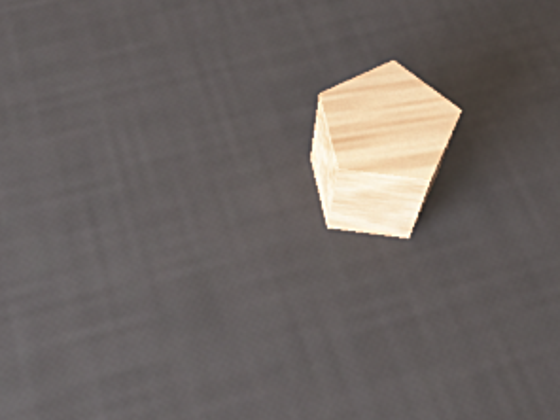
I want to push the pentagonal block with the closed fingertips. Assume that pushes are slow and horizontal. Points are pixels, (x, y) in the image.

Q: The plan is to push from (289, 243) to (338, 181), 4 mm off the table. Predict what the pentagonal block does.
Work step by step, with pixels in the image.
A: In the image, it goes mostly up.
The center of mass is at (379, 154). Projected to the push's height, it's at (373, 178).
The push's line passes left of the center of mass.
Pushing up, left of the center of mass, turns it clockwise.
Answer: It slides, and turns clockwise by about 5° (seen from above).
